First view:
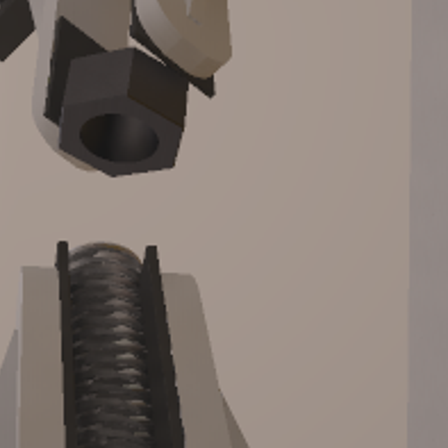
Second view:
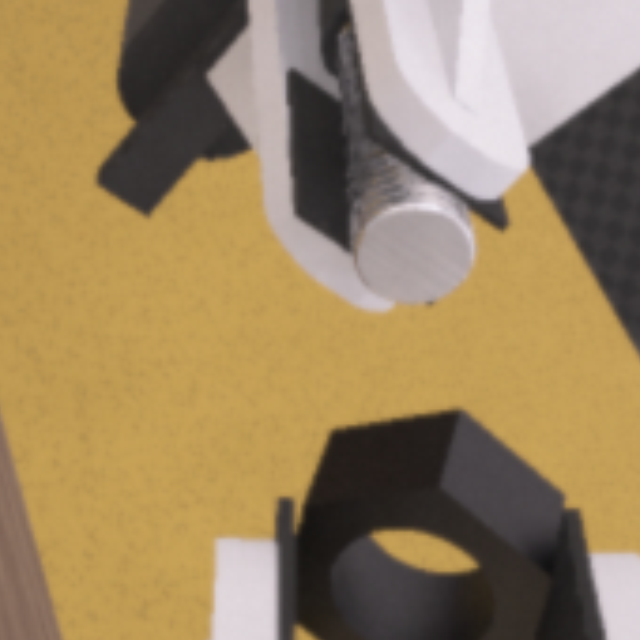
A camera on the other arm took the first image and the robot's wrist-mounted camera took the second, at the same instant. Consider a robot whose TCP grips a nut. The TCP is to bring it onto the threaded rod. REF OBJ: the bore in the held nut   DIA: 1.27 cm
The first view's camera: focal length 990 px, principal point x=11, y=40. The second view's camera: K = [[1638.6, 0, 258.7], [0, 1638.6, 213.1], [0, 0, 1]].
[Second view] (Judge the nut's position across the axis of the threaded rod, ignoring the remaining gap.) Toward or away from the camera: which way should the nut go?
Toward the camera

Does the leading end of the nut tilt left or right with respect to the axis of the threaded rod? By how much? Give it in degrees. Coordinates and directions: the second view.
Right, 14°

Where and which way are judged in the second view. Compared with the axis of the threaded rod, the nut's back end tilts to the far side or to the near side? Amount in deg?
Near side, 4°
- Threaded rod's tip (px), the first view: x=100, y=270
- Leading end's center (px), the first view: x=118, y=139
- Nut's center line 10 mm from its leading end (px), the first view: x=125, y=91
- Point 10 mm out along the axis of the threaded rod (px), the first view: x=97, y=216
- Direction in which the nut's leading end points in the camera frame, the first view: [-0.19, 0.72, -0.67]
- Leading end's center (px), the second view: x=434, y=511
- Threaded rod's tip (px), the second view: x=414, y=256
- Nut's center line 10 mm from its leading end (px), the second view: x=412, y=594
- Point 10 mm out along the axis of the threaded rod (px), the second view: x=422, y=316
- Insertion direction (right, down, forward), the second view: [0.01, -0.52, 0.85]
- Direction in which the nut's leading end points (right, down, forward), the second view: [0.26, -0.48, 0.84]
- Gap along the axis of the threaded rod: 30.3 mm
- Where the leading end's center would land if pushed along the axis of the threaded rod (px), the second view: x=408, y=300
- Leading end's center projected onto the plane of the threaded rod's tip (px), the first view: x=129, y=287

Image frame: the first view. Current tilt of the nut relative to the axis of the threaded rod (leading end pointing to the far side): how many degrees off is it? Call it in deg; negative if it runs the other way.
+11

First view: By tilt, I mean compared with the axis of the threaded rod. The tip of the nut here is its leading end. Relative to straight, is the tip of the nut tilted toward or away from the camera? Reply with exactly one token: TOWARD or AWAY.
AWAY

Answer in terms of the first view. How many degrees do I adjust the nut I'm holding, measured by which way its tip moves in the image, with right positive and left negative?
10°

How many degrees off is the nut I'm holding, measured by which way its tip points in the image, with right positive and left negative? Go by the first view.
-10°
